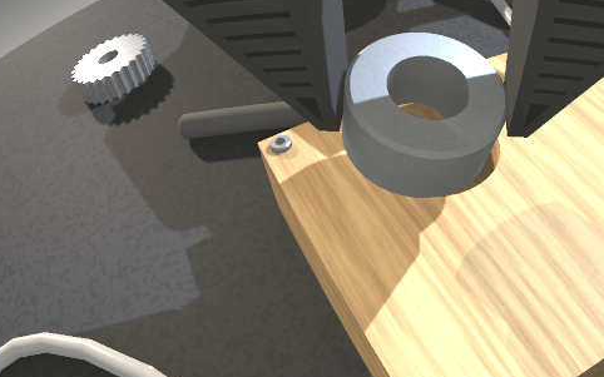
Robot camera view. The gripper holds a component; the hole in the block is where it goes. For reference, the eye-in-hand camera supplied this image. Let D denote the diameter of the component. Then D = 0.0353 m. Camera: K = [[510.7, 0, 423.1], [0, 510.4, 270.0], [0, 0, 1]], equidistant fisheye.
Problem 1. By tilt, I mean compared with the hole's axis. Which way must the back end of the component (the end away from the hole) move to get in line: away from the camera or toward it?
Away from the camera
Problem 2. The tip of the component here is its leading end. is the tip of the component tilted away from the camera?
yes
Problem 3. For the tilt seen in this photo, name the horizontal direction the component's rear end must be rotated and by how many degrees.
Left, 9°
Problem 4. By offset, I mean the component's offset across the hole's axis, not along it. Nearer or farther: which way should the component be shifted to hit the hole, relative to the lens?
Farther
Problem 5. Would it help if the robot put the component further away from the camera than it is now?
Yes
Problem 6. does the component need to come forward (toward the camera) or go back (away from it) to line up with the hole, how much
back, 10.3 mm
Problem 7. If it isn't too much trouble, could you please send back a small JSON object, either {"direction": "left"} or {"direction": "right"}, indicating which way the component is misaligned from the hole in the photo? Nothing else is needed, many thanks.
{"direction": "left"}
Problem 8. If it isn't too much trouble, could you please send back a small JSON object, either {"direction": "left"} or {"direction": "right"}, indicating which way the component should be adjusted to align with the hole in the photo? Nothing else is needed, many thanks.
{"direction": "right"}
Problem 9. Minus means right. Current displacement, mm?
3.7 mm
